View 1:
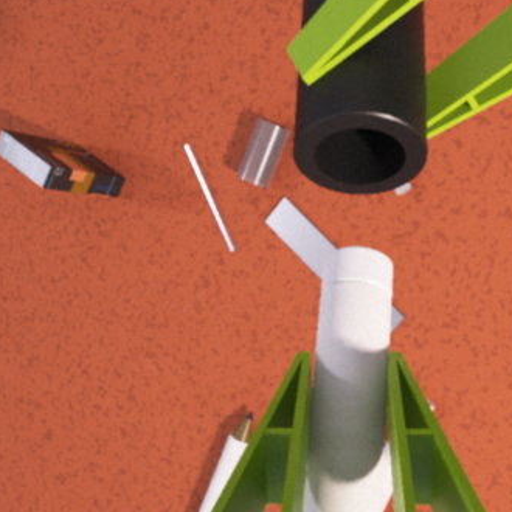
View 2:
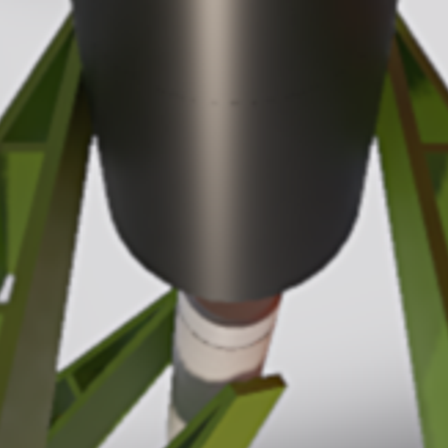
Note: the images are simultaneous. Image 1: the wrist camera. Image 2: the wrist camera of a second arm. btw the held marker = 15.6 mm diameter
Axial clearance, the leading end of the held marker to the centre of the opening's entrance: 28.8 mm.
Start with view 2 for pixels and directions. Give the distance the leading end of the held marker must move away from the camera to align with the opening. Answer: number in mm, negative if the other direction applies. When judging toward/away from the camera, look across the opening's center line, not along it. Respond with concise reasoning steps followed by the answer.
View 2: leading end at (234, 274), opening at (234, 180)
View 1: leading end at (358, 262), opening at (360, 158)
Let g be the gap along the axis, d the offset away from view 2's camera, and s the offset to the right in view 2
s ≈ 0.0 mm
In view 2 it looks 13.6 mm out along the axis: 0.47 g - 0.88 d = 13.6
In view 1 it looks 23.1 mm out along the axis: 0.8 g + 0.29 d + 0.52 s = 23.1
Solving: g = 28.9 mm, d = 0.0 mm
=> 0.0
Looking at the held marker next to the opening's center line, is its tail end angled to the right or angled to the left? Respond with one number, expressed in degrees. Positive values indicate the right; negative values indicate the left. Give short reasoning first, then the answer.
Leading end at (234, 274)
50 mm back along its center line: (213, 387)
If it were straight, that would be at (234, 389)
The difference has a component of 20.5 px to the left
At about 5.6 px/mm, that's 20.5 / 5.6 = 3.7 mm
Its tail end leans asin(3.7 / 50) = 4° that way, so its leading end points to the right
=> -4
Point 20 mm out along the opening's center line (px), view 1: (358, 229)
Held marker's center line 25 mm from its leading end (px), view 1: (351, 363)
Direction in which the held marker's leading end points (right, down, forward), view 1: [0.07, -0.89, 0.45]
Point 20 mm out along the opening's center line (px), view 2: (234, 247)
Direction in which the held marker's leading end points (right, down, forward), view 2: [0.07, -0.59, -0.81]
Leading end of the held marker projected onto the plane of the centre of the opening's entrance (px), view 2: (234, 181)
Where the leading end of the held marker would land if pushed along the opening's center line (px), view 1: (360, 157)
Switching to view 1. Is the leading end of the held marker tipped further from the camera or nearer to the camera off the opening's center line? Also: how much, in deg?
Further, 4°
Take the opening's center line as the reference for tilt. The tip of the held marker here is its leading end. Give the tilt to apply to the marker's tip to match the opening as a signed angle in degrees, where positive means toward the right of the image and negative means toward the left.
-2°
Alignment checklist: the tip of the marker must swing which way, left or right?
left
